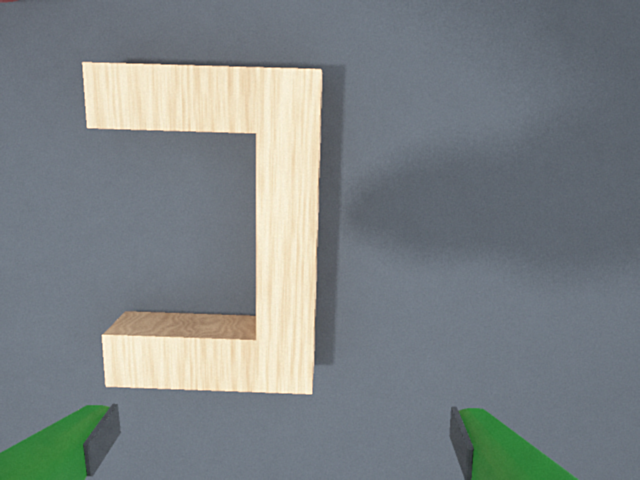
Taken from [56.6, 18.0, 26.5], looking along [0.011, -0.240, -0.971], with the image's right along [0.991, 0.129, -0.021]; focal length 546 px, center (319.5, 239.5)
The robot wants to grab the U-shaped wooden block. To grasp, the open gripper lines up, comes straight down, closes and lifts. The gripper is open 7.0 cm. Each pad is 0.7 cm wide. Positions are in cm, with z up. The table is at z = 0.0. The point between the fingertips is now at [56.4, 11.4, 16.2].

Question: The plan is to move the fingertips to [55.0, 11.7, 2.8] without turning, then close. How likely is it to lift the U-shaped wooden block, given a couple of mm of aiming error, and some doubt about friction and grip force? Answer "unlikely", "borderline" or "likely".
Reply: borderline

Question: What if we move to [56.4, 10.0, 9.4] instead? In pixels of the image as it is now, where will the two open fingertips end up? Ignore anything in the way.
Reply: [193, 344] and [399, 345]

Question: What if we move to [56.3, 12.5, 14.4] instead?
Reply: [145, 338] and [437, 340]

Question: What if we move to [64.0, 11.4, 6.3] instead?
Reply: [408, 302] and [589, 302]

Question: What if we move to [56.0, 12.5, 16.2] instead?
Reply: [101, 371] and [438, 374]

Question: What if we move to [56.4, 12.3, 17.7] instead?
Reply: [88, 425] and [477, 429]

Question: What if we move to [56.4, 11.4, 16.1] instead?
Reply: [120, 416] and [449, 419]
